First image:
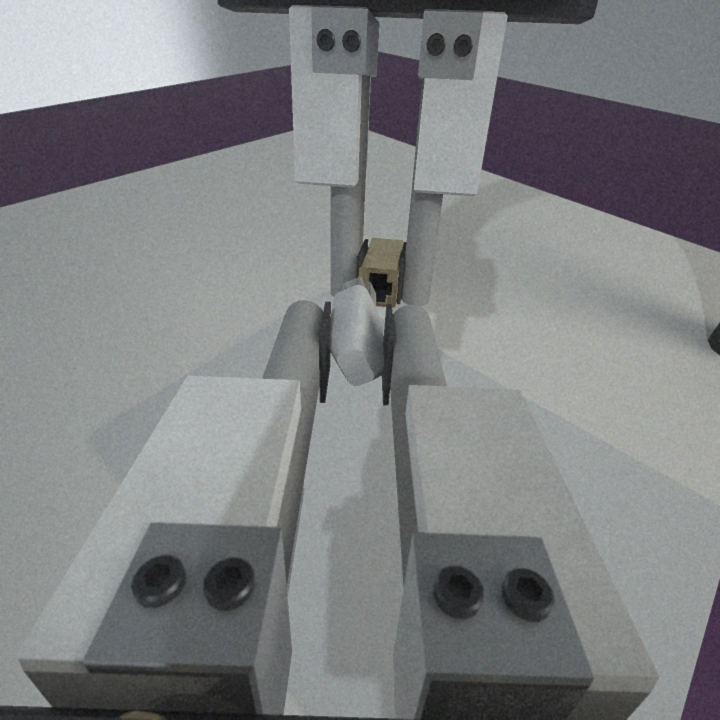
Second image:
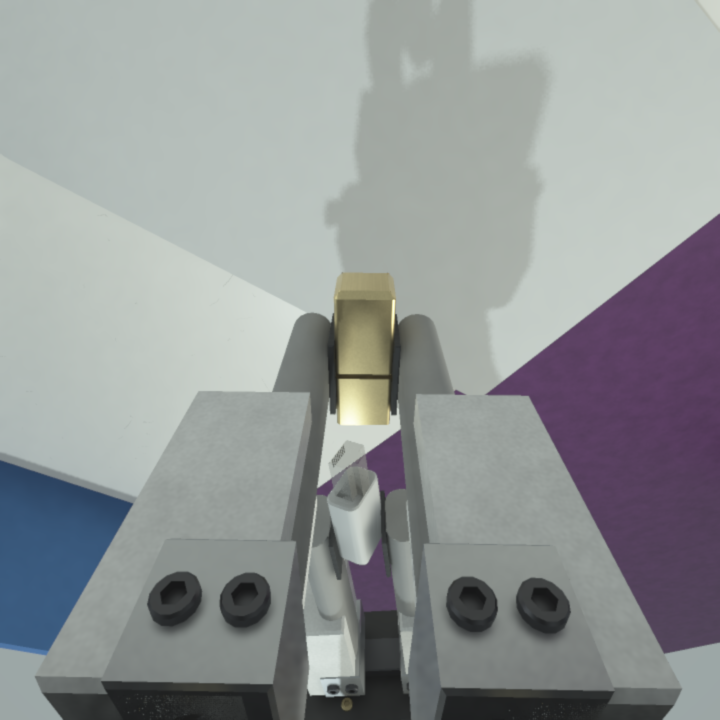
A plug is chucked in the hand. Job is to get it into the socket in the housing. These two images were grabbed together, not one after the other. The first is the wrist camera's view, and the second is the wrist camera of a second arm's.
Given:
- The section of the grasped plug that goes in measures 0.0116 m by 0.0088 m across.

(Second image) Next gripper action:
Tilt the plug's back end 7.2 degrees to the left, pivoting on its tip. Twist it 27.1 degrees clockwise, as seen from its back end. Move the plug 5.4 mm to the right and 3.6 mm away from the viewer. Then slide it straight in.
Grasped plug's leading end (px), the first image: [359, 292]
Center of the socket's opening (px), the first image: [377, 287]
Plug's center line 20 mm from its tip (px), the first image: [358, 318]
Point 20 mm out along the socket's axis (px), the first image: [371, 309]
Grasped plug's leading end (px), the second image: [346, 453]
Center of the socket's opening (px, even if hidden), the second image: [363, 407]
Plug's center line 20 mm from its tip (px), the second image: [354, 496]
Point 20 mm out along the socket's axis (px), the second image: [362, 456]
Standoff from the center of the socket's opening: 15.4 mm
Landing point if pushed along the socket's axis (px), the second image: [345, 415]
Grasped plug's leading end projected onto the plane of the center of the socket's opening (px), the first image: [364, 277]
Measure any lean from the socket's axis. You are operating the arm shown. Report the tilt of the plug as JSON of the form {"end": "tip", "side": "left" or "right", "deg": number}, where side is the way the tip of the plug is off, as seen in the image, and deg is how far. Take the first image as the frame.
{"end": "tip", "side": "left", "deg": 7.1}
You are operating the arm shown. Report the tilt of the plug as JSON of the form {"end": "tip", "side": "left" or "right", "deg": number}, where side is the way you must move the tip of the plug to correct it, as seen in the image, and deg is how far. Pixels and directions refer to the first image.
{"end": "tip", "side": "right", "deg": 7.1}
